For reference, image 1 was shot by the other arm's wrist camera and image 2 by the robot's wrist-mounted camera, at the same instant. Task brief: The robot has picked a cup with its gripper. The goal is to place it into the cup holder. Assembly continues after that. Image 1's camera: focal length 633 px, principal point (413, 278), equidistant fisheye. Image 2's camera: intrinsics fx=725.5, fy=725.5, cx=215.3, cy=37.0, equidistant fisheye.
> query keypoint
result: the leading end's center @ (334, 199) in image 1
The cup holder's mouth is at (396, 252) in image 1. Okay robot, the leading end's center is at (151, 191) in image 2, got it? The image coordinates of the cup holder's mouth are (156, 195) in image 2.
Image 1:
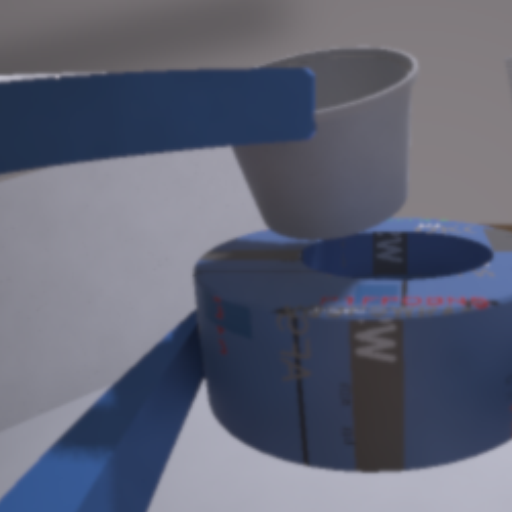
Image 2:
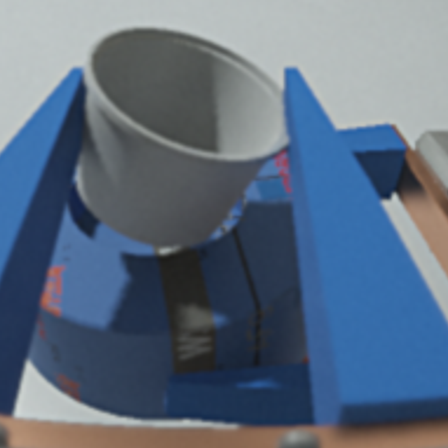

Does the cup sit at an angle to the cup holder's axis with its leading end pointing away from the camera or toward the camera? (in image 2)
Away
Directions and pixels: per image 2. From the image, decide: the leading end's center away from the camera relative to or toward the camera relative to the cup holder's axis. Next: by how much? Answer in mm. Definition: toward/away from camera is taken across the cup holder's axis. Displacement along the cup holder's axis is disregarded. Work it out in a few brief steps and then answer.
Image 2: leading end at (151, 191), cup holder at (156, 195)
Image 1: leading end at (334, 199), cup holder at (396, 252)
Let g be the gap along the axis, d the offset away from image 2's camera, and s the offset to the right in image 2
s ≈ -1.3 mm
In image 2 it looks 1.0 mm out along the axis: 0.8 g + 0.6 d = 1.0
In image 1 it looks -14.8 mm across the axis (right is positive): 1.0 d - 0.09 s = -14.8
Solving: g = 12.4 mm, d = -14.9 mm
Answer: Toward, 14.9 mm
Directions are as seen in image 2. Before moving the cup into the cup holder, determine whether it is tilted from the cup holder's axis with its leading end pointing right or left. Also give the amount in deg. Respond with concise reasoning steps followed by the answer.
Leading end at (151, 191)
30 mm back along its center line: (191, 90)
If it were straight, that would be at (143, 79)
The difference has a component of 47.0 px right
At about 4.66 px/mm, that's 47.0 / 4.66 = 10.1 mm
Its rear end leans asin(10.1 / 30) = 20° that way, so its leading end points left
Answer: Left, 20 degrees
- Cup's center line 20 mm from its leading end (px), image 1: (320, 123)
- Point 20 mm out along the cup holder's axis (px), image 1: (395, 169)
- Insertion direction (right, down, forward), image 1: [0.00, 0.96, 0.29]
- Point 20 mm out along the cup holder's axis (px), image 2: (152, 131)
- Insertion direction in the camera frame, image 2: [0.01, 0.91, 0.42]
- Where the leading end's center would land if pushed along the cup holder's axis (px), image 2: (154, 232)
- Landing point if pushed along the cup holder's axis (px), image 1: (336, 249)
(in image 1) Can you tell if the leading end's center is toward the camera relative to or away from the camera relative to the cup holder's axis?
Away
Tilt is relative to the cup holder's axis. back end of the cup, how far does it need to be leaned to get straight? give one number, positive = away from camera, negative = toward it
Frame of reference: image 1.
+19°
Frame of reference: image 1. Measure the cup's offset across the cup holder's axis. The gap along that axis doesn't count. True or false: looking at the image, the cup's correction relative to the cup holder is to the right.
True
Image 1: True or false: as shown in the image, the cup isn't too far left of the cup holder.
False
